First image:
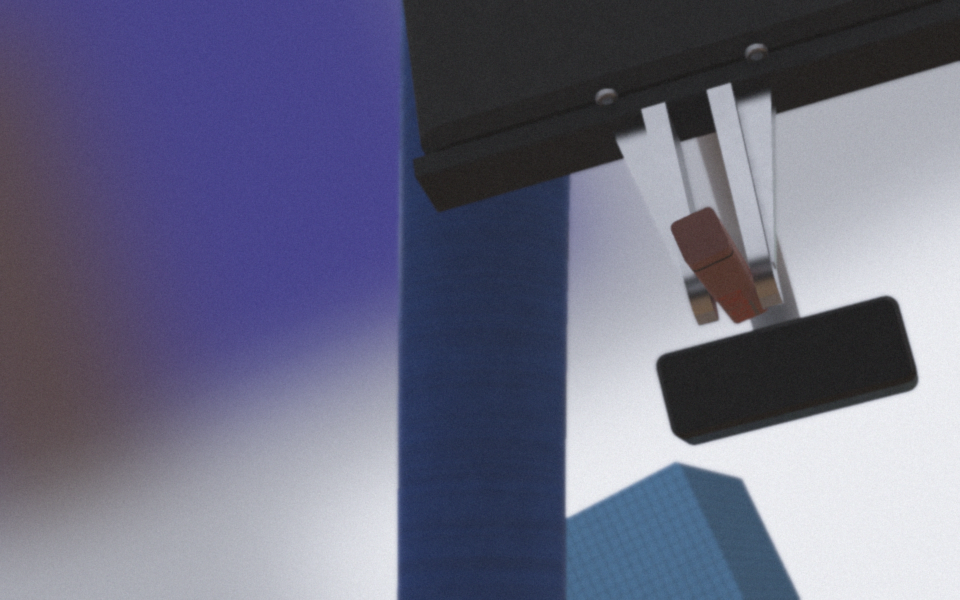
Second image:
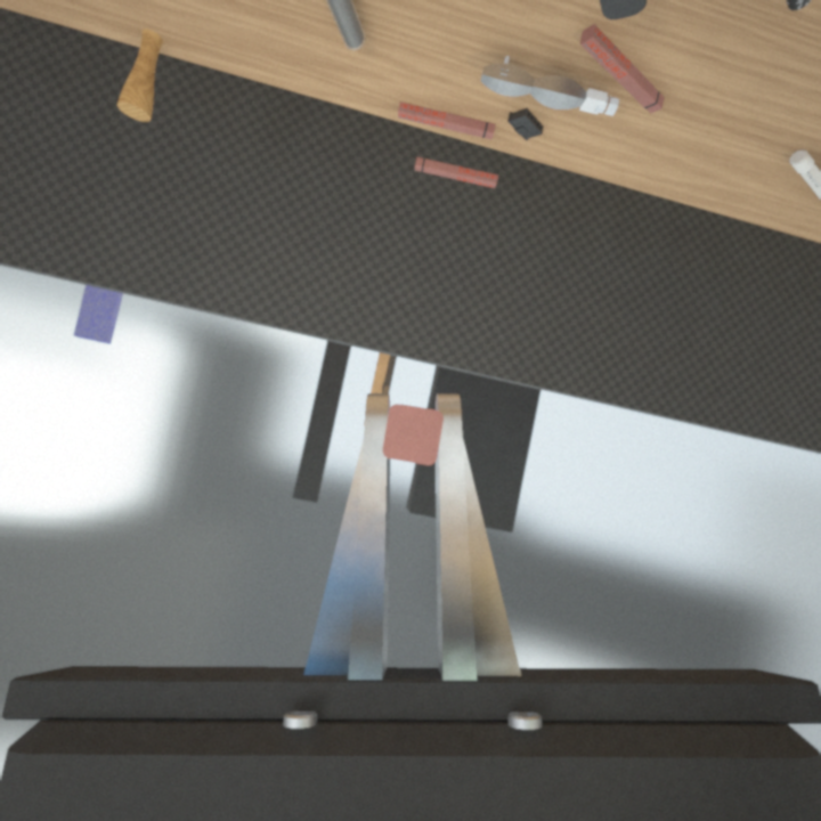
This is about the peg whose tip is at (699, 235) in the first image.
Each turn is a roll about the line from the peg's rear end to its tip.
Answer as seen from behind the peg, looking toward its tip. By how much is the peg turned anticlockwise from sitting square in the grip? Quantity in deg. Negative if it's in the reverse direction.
-10
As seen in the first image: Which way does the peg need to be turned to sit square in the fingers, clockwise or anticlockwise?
Clockwise
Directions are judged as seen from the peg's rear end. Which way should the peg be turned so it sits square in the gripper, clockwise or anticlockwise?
Anticlockwise
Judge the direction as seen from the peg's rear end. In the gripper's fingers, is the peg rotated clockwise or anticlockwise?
Clockwise
